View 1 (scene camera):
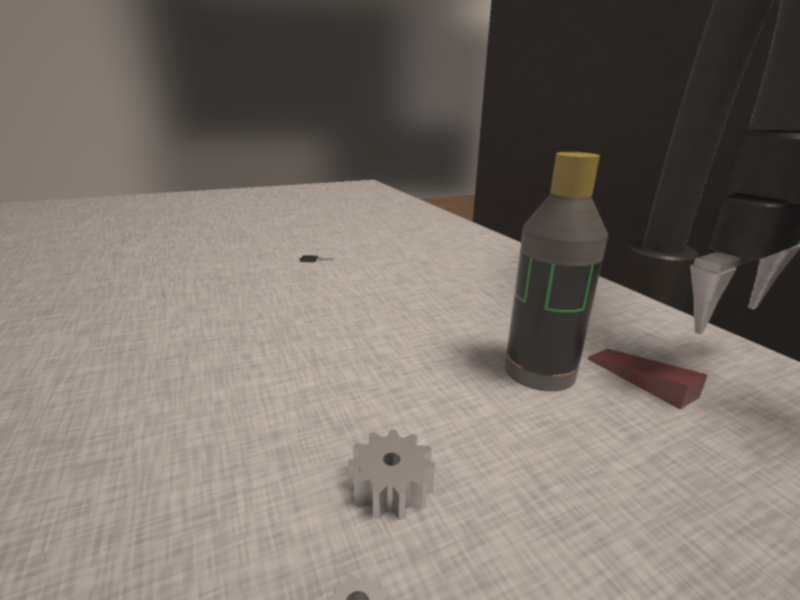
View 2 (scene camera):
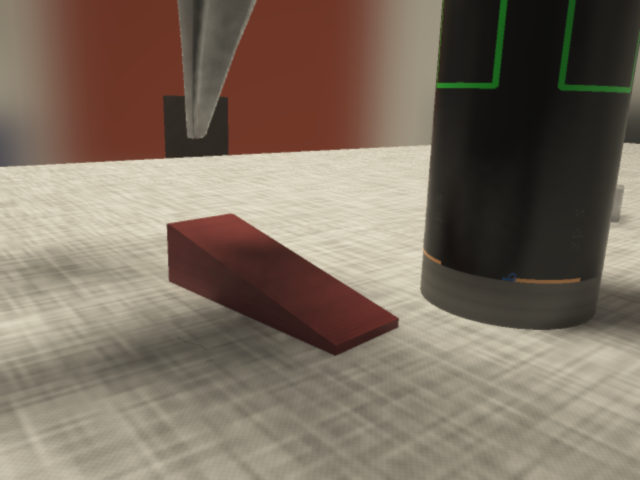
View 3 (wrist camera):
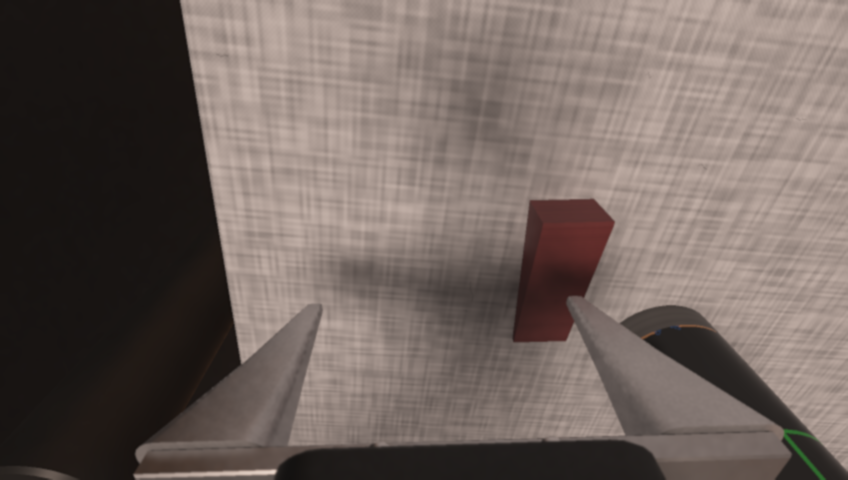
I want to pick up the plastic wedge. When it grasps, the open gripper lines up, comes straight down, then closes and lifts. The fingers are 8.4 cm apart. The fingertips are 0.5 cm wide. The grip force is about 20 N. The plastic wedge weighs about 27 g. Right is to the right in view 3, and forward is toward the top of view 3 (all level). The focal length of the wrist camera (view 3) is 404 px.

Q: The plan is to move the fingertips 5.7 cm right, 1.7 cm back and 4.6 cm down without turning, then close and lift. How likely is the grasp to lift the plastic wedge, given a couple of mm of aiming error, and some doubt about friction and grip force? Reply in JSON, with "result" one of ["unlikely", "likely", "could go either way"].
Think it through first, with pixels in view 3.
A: Open fingertips: (469, 269) and (648, 264)
Their height above the table: 0.6 cm
Way in: clear.
The fingers overlap it by 0.9 cm from their tips.
Width at the pads: 2.8 cm
Once gripped, the pads press on it head-on.
Weight: about 27 g
Center of mass: (556, 266), 0.1 cm horizontally from the middle of where it's gripped
The pads can hold that.
Answer: {"result": "likely"}
